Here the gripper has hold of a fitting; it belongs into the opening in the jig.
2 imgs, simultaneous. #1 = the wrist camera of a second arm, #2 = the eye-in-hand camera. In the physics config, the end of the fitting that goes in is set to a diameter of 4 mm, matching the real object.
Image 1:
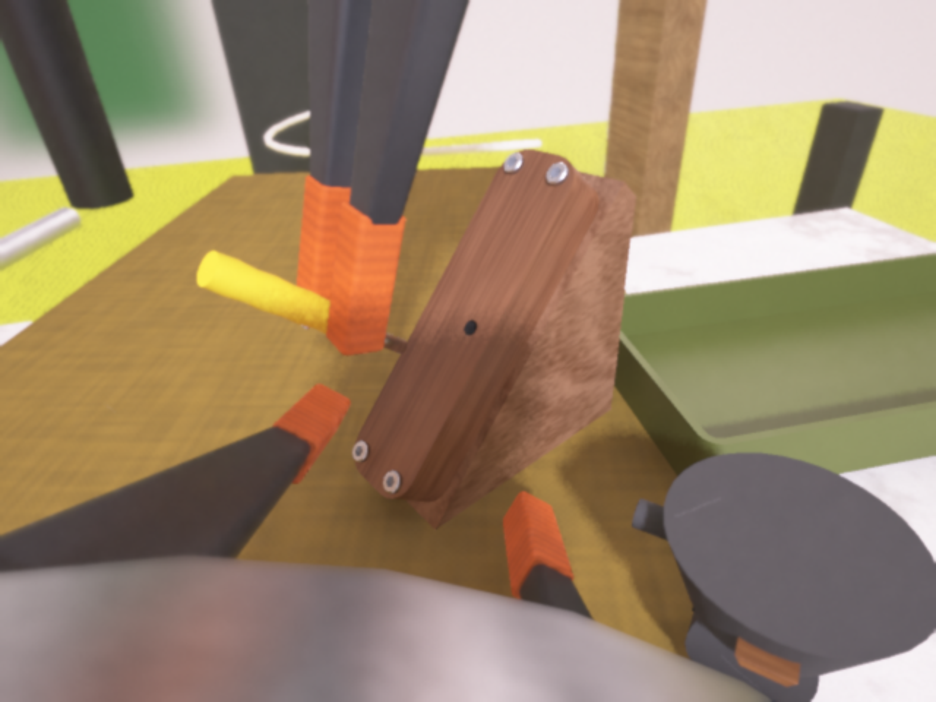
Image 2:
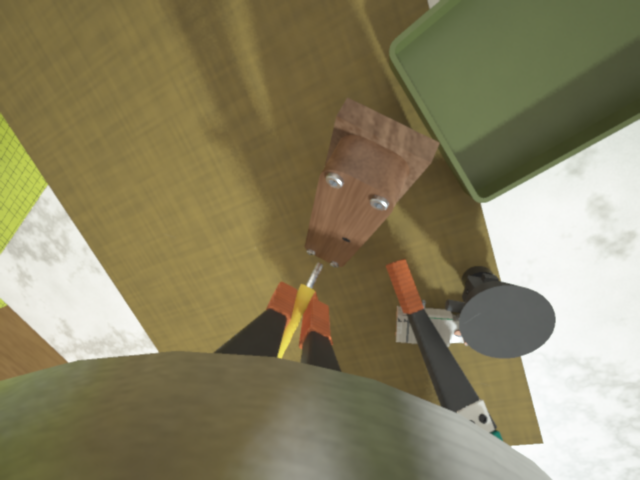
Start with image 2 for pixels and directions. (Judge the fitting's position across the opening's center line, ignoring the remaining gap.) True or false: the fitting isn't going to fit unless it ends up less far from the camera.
True
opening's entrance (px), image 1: (470, 327)
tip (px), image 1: (402, 346)
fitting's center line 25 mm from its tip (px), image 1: (326, 316)
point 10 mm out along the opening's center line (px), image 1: (447, 316)
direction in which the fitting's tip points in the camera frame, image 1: [0.60, 0.27, 0.75]
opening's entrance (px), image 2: (346, 239)
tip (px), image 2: (319, 264)
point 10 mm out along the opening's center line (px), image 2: (337, 257)
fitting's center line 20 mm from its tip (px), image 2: (301, 299)
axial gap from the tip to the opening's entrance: 13.4 mm
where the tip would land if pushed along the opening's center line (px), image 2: (331, 241)
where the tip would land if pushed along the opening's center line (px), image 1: (435, 360)
